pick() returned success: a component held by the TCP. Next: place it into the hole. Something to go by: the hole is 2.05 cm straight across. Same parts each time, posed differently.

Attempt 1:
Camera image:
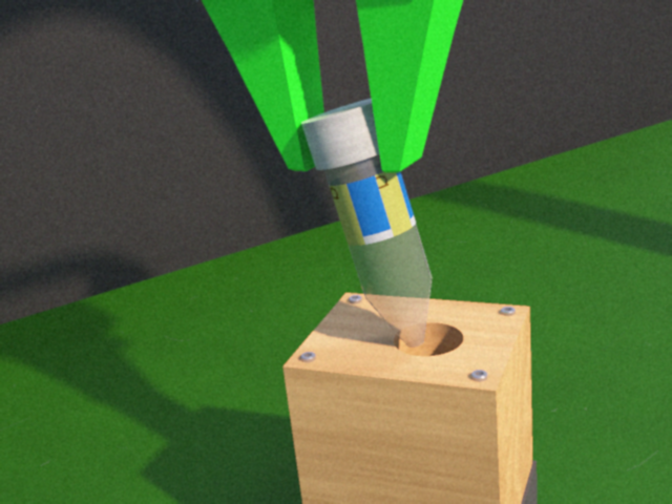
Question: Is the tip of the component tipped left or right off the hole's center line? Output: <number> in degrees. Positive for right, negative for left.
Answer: 12
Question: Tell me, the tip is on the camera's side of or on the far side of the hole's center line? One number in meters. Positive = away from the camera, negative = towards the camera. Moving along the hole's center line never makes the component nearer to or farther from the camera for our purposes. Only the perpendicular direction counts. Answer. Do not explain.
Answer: -0.0039
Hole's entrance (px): (428,338)

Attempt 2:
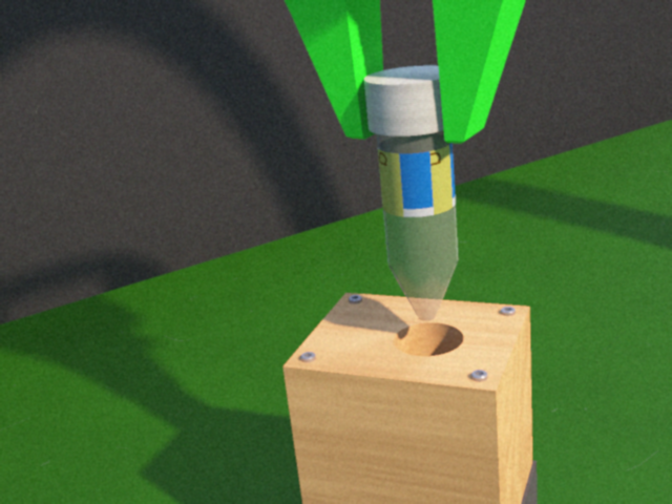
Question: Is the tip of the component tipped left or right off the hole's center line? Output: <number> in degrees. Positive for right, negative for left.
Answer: 0
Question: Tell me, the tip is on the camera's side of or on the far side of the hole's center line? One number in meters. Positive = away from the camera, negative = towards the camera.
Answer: 0.0000
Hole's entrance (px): (428,338)

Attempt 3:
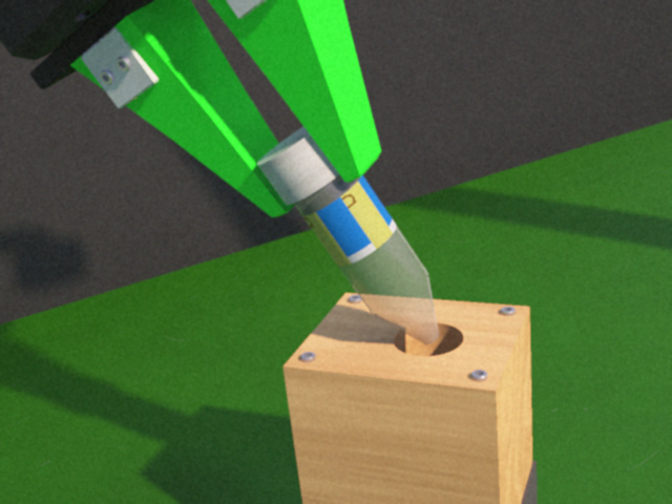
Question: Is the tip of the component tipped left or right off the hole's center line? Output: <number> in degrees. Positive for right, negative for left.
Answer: 28
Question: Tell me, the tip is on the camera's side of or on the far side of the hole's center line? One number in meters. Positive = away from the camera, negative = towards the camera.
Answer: -0.0029
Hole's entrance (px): (428,338)

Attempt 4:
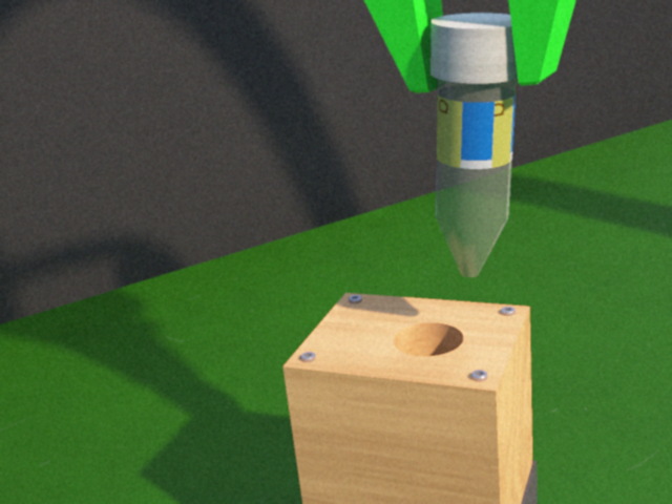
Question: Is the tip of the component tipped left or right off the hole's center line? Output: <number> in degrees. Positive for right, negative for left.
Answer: -4
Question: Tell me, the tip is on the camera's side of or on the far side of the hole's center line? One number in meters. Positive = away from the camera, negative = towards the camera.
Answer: 0.0015
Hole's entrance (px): (428,338)

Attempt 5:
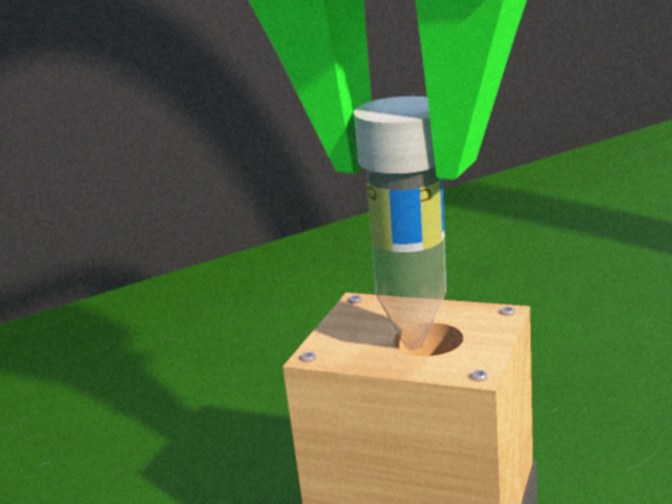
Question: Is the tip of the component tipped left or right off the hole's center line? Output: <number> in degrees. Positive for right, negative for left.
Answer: -1
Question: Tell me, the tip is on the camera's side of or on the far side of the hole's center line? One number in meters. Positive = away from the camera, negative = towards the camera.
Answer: -0.0040
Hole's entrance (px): (428,338)

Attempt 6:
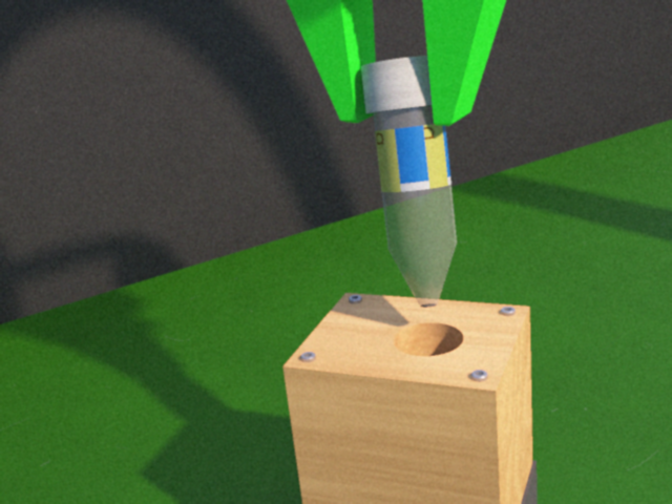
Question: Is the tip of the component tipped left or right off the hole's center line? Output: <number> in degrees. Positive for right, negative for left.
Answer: 2
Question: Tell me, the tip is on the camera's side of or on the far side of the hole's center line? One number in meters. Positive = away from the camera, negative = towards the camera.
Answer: 0.0027
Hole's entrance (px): (428,338)

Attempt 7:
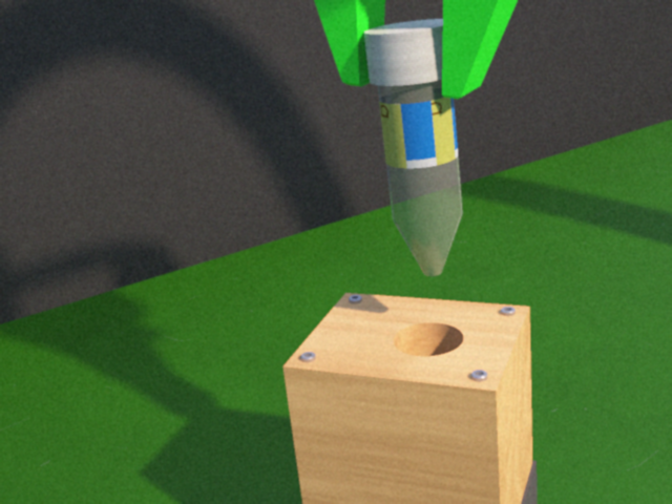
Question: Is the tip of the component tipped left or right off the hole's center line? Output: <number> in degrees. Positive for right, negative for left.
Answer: 2
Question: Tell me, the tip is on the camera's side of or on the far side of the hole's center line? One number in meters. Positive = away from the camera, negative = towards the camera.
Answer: 0.0054
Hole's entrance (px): (428,338)

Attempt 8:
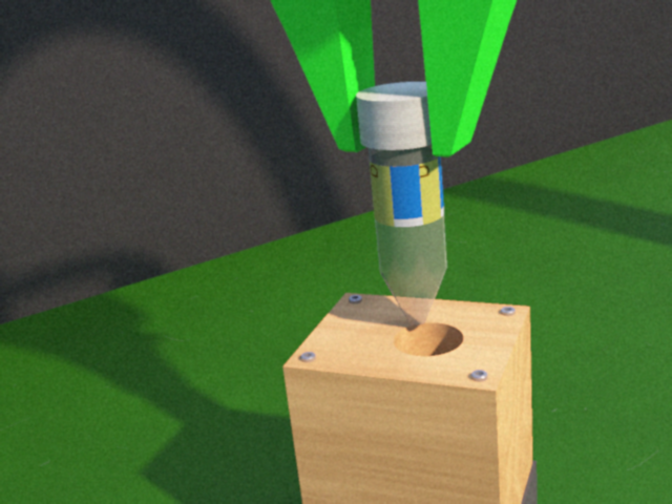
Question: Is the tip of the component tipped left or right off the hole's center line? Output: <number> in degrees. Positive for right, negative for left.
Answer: 0
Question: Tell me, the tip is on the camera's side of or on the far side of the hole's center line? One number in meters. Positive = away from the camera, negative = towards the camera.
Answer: 0.0083
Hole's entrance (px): (428,338)
